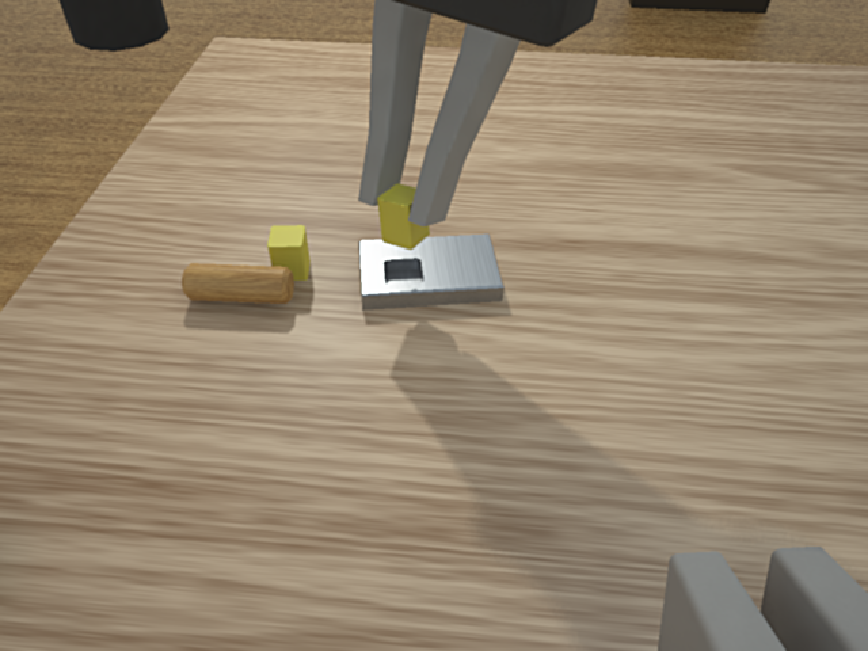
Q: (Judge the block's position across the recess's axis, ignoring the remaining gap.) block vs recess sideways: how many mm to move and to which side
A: 1.6 mm, left
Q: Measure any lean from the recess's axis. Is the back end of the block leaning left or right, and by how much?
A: Left, 4°
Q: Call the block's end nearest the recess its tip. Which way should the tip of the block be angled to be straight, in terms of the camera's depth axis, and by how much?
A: Away from the camera, 8°
